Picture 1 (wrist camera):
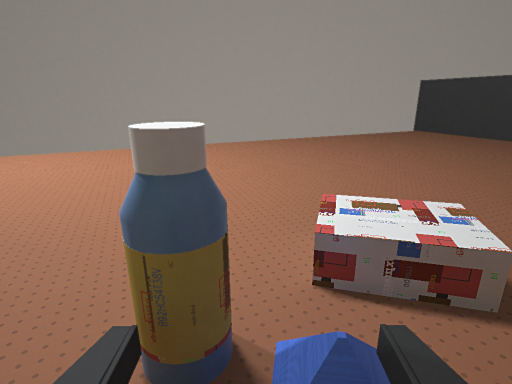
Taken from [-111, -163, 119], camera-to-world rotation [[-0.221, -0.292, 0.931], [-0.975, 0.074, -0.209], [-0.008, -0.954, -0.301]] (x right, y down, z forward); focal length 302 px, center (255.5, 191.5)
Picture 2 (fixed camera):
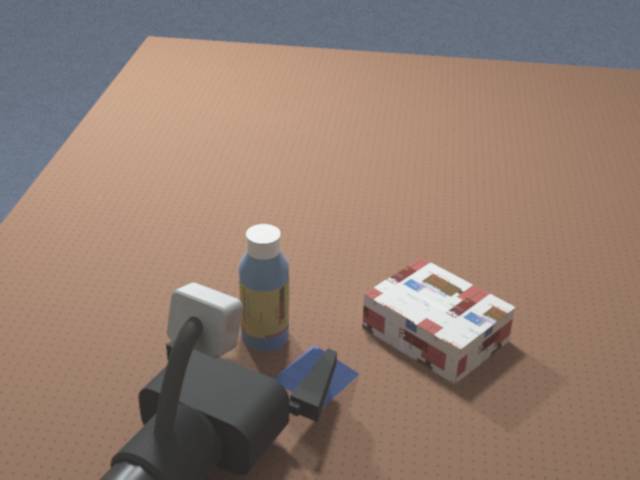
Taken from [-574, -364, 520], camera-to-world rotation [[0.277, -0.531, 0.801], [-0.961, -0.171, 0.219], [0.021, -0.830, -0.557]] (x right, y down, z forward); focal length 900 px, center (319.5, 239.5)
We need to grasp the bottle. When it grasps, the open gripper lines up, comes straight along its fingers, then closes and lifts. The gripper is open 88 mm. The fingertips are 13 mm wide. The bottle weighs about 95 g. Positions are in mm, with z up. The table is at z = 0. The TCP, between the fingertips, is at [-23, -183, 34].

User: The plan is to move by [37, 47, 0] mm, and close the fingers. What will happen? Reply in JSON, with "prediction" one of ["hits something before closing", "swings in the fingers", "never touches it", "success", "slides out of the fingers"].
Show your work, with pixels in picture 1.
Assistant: Open fingertips: [41, 295] and [235, 294]
Their height above the table: 34 mm
Way in: clear.
The fingers overlap it by 20 mm from their tips.
Width at the pads: 41 mm
Once gripped, the pads press on it about 10° from head-on.
Weight: about 95 g
Center of mass: [180, 265]
The pads can hold that.
Answer: {"prediction": "success"}
